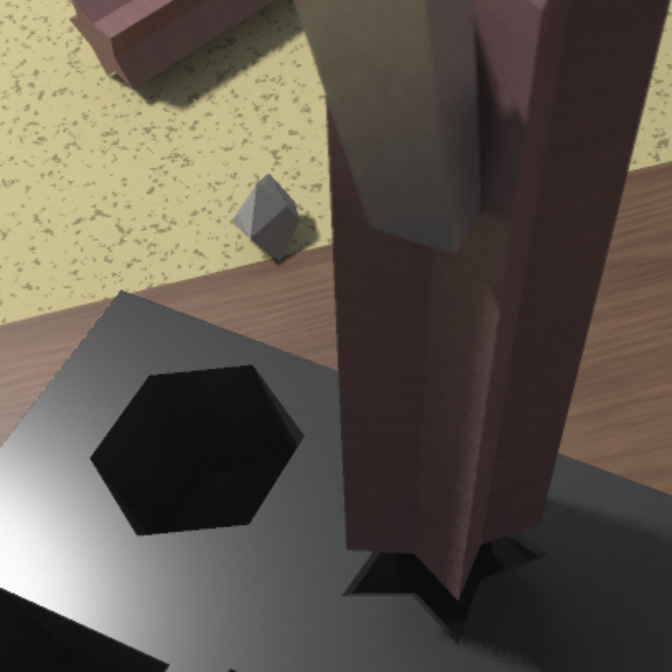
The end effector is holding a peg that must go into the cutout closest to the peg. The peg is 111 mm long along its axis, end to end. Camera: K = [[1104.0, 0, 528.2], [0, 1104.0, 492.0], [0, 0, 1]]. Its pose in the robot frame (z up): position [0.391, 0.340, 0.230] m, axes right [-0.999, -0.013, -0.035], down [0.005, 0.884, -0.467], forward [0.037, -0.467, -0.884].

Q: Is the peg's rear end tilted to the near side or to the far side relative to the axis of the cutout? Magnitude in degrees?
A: 2° to the far side

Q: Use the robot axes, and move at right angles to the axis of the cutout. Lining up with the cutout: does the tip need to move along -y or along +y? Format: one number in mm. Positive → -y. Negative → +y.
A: +0.6

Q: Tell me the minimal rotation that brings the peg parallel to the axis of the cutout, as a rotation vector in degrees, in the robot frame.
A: [-4, 9, 0]

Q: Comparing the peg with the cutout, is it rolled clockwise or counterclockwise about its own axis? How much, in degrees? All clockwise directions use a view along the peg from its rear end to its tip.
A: 1° counterclockwise

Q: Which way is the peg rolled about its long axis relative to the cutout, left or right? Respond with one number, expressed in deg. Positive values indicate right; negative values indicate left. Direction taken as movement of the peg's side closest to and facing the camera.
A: +1

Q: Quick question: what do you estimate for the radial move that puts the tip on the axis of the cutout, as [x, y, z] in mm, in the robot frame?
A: [1.6, -0.6, 0.0]

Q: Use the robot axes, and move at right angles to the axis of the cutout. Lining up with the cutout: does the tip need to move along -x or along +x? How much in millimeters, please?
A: 1.6 mm +x

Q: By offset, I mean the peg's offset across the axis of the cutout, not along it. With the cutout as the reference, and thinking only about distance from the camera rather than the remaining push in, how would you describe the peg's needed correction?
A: Further from the camera

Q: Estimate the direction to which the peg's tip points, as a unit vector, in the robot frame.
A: [0.15, 0.07, -0.99]
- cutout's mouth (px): (440, 545)
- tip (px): (439, 509)
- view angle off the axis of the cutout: 26°
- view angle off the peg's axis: 31°
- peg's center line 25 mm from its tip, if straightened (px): (422, 437)
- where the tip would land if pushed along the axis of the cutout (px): (448, 547)
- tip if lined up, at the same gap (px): (430, 507)
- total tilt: 10°
